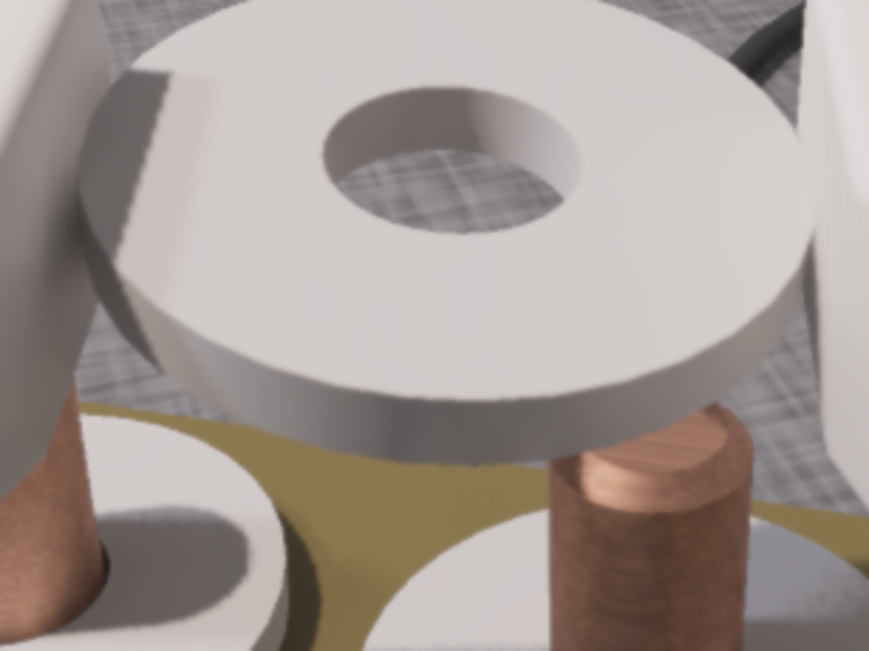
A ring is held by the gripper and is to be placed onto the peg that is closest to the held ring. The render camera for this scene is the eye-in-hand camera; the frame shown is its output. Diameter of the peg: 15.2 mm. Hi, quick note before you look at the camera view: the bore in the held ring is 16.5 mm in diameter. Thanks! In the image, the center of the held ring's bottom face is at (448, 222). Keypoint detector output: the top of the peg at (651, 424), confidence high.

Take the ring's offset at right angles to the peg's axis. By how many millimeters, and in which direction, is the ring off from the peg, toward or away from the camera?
6.8 mm toward the camera

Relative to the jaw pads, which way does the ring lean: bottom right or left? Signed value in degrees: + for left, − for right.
+5

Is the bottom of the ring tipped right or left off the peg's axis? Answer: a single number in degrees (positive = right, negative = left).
-5

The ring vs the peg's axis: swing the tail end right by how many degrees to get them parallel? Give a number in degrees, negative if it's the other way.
-5

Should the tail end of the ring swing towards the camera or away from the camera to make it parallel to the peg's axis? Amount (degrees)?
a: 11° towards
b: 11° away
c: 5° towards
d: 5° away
d

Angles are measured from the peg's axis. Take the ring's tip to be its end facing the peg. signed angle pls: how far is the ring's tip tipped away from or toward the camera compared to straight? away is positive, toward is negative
+5°

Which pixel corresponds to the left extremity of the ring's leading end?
(89, 199)

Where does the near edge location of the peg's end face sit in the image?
(654, 472)

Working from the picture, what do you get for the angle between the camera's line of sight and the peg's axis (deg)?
53

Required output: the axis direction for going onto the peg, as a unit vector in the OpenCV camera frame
[0.00, 0.87, 0.50]

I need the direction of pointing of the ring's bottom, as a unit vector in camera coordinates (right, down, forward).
[-0.09, 0.82, 0.57]

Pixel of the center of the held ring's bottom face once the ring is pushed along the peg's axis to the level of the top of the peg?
(457, 484)
